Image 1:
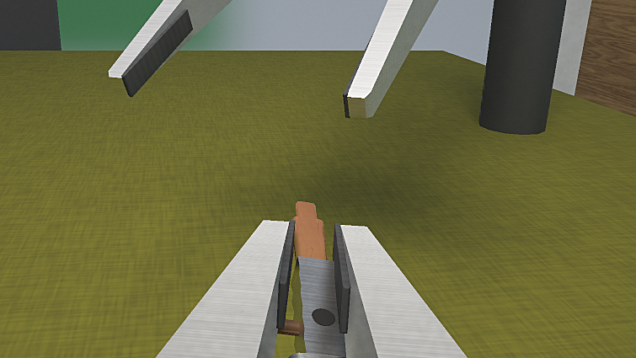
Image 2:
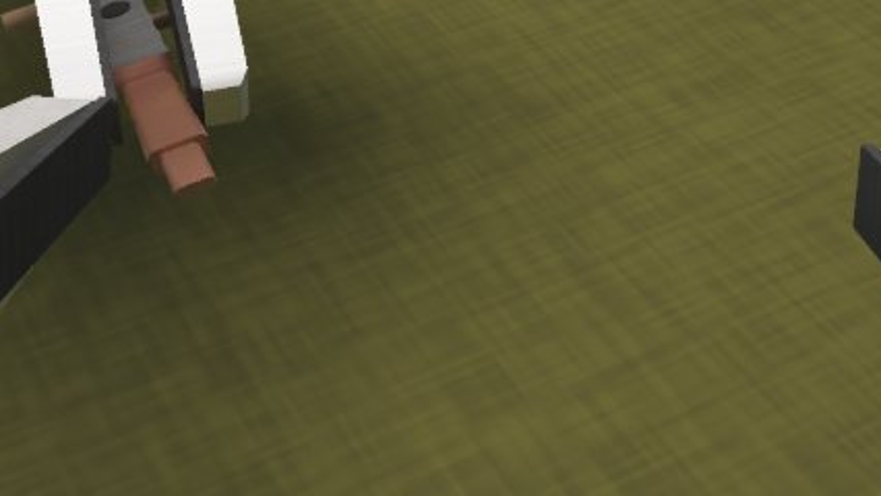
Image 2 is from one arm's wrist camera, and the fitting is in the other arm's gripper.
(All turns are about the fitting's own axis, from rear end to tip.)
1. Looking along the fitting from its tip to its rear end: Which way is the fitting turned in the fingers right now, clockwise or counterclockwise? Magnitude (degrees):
9° counterclockwise
